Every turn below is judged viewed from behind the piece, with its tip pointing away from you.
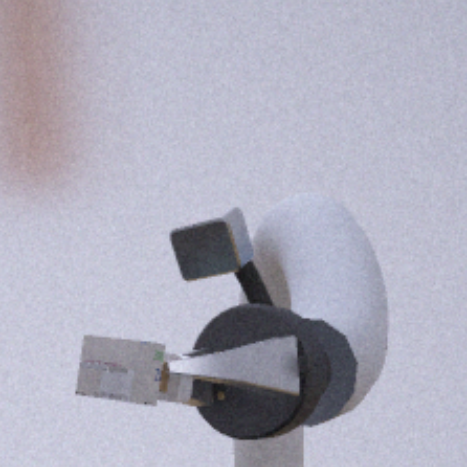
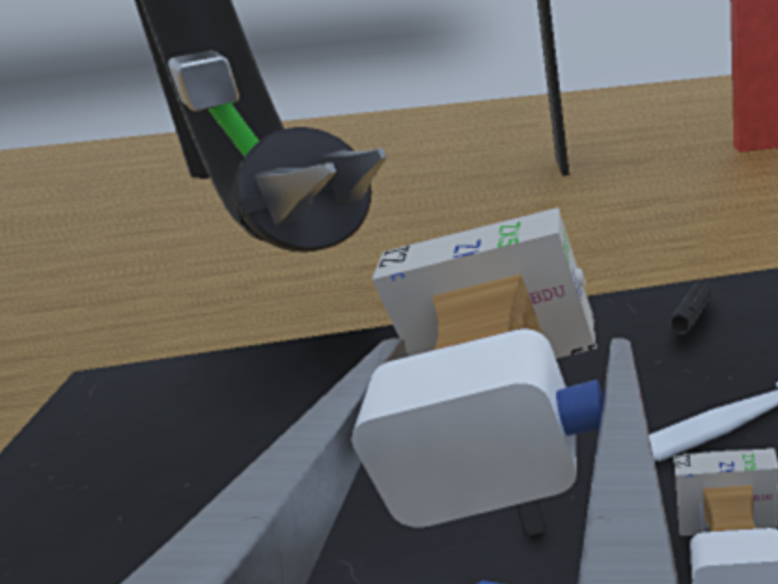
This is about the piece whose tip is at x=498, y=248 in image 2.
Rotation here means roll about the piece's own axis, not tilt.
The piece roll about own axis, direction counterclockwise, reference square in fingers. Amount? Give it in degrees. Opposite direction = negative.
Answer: 13

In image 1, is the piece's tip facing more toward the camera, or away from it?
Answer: toward
